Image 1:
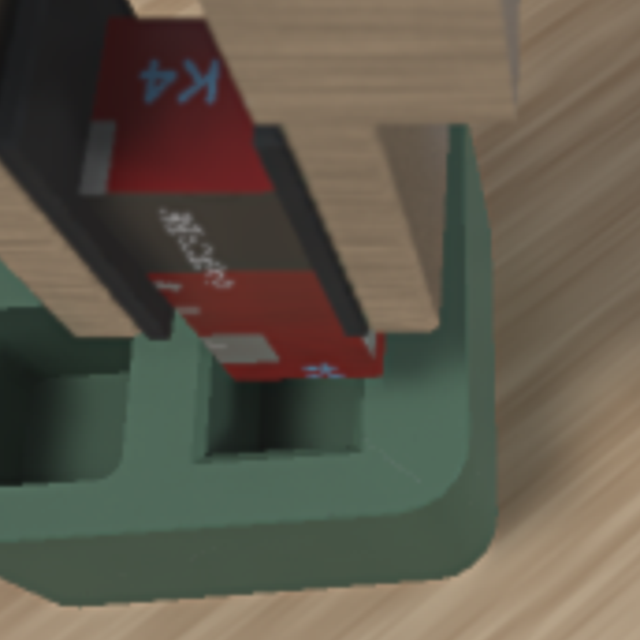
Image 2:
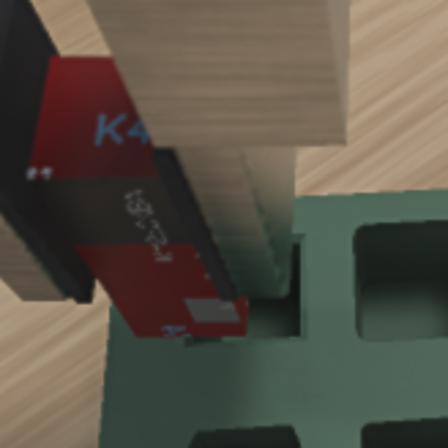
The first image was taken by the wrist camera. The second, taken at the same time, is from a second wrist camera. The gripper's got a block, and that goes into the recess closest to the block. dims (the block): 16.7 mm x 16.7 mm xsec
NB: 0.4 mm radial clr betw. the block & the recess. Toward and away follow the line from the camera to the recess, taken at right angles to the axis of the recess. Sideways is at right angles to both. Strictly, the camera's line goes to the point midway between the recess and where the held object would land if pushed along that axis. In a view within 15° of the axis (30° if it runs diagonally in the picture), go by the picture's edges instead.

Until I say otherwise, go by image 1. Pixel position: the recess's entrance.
[280, 377]

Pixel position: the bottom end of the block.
[314, 308]

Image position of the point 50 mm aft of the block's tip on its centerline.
[199, 108]

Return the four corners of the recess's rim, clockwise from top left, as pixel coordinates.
[211, 313], [355, 305], [352, 443], [202, 453]

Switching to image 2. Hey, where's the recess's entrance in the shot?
[247, 288]

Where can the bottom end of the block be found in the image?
[196, 287]

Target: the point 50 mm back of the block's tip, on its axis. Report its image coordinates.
[116, 120]

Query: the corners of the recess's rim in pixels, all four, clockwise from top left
[196, 245], [299, 239], [299, 334], [192, 340]

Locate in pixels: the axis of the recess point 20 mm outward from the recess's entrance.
[227, 239]

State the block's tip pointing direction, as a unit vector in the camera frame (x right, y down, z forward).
[-0.05, 0.48, 0.88]

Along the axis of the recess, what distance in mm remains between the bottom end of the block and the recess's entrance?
12 mm

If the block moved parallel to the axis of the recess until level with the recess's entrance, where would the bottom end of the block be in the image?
[209, 314]

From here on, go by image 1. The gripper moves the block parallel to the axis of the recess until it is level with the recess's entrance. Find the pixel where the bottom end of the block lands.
[332, 341]

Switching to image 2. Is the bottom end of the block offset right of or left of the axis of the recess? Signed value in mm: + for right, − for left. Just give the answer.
-7

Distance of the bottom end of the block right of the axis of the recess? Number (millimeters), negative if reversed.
-7

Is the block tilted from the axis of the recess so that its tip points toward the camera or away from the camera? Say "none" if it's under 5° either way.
none

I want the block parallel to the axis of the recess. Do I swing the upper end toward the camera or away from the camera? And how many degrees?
0°

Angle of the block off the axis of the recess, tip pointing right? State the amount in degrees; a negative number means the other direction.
0

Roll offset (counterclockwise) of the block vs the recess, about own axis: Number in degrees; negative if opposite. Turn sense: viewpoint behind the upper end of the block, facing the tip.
-3

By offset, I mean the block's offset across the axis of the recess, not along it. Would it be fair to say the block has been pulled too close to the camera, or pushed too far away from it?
pulled

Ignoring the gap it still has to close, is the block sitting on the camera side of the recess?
Yes
